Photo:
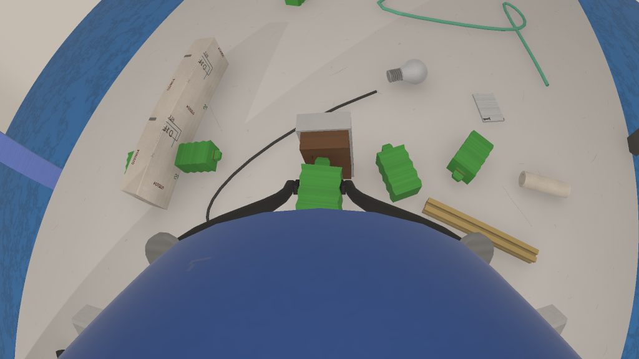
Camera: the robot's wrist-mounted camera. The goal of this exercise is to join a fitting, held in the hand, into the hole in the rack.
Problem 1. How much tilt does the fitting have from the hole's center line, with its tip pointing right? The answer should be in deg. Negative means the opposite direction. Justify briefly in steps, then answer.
Tip at (322, 158)
20 mm back along its center line: (319, 191)
If it were straight, that would be at (322, 191)
The difference has a component of 2.8 px left
At about 1.81 px/mm, that's 2.8 / 1.81 = 1.5 mm
Its tail end leans asin(1.5 / 20) = 4° that way, so its tip points right
So: 4
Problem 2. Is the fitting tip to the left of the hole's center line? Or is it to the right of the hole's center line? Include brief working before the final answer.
Tip at (322, 158), hole at (320, 158)
Gap along the axis ≈ 0.4 mm
Pushed straight in, it lands at (322, 158)
Its miss has a component of 2.5 px right
Scale that way ≈ 1.73 px/mm
Offset = 2.5 / 1.73 = 1.4 mm
So: Right
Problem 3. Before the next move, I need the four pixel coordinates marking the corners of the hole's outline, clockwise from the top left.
(311, 156), (328, 155), (329, 160), (312, 160)
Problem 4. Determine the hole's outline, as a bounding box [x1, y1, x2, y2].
[311, 155, 329, 160]
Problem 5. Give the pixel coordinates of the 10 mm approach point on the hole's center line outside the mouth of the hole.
(319, 174)
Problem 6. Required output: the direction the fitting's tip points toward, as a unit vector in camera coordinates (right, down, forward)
[0.10, -0.94, 0.33]
